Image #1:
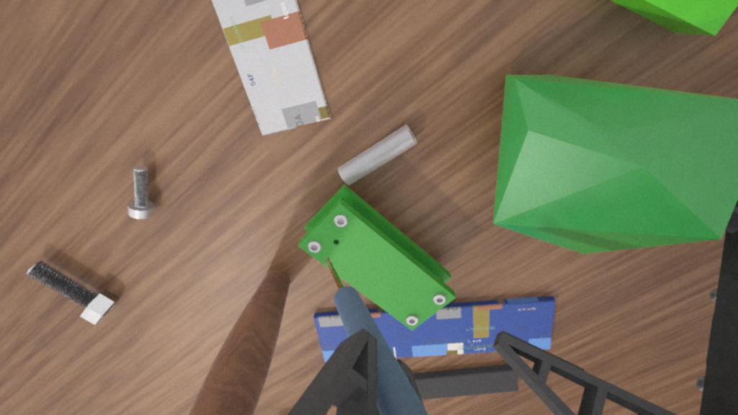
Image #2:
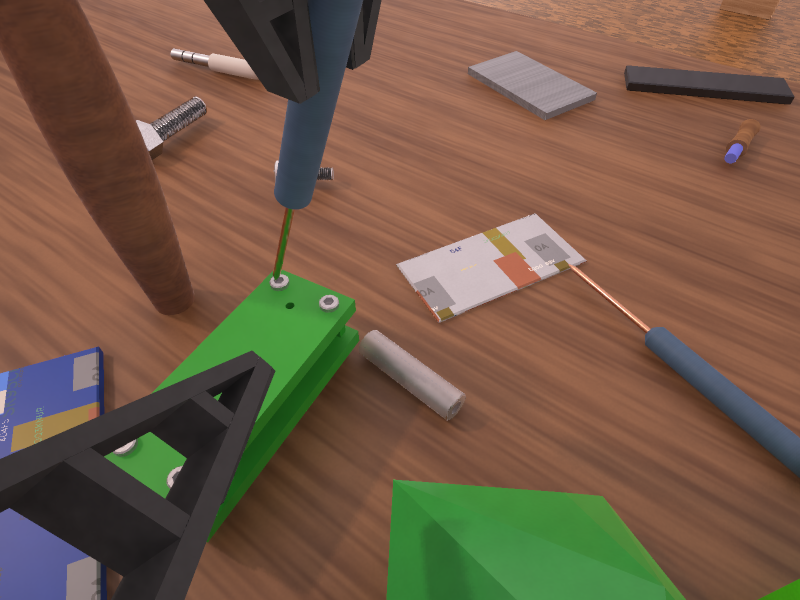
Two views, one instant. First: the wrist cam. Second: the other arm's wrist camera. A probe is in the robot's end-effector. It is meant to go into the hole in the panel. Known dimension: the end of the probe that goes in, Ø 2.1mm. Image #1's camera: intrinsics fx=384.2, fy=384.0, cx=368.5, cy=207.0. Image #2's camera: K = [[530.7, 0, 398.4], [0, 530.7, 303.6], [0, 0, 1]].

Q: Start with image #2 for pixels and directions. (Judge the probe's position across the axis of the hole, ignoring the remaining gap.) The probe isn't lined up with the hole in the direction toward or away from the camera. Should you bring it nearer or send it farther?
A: Nearer

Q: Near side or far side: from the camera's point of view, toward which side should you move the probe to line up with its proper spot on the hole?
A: Near side

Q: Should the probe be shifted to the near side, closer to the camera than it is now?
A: Yes

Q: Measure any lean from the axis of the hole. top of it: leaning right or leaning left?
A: right

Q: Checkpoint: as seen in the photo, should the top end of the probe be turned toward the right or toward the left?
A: left

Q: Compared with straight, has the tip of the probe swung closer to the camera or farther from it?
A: farther

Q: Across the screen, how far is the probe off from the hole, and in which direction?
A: 2.2 mm to the left

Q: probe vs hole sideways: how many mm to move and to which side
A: 2.2 mm, right

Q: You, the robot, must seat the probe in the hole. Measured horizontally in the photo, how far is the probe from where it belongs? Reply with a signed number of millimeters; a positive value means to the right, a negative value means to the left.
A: -2.2 mm
